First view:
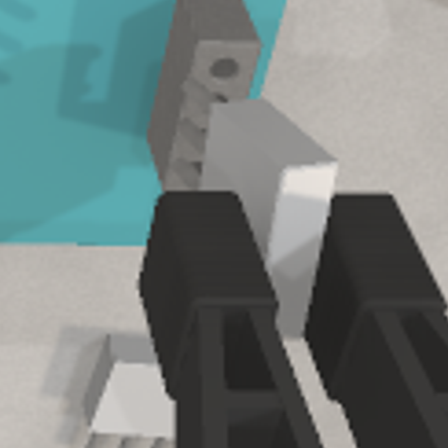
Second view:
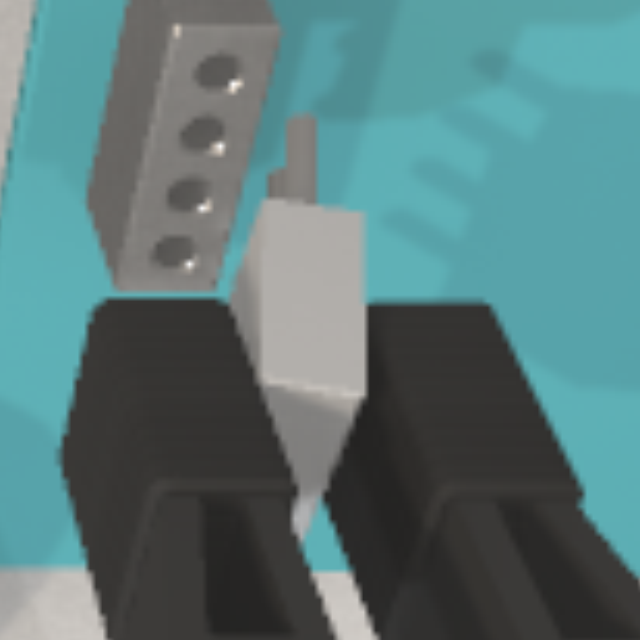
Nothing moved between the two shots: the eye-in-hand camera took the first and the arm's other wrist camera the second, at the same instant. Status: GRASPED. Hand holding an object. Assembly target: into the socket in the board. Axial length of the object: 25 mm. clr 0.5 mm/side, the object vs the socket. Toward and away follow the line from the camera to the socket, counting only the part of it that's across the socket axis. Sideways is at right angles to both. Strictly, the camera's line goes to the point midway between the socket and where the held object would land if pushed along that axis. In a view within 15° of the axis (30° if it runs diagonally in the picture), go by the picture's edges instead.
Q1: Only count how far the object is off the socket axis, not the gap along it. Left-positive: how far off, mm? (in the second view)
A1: -3.8 mm
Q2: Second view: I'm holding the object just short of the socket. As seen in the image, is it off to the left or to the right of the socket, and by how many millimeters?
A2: To the right, 3.8 mm
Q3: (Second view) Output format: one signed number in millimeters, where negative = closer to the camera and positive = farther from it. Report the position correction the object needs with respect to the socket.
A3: -2.1
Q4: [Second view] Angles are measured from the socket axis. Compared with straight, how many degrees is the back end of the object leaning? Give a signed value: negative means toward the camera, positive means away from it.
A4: +3°
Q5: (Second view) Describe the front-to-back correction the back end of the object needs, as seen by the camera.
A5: Leaning toward the camera
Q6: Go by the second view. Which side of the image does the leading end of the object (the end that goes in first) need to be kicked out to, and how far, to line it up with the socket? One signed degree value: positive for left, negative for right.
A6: 16°
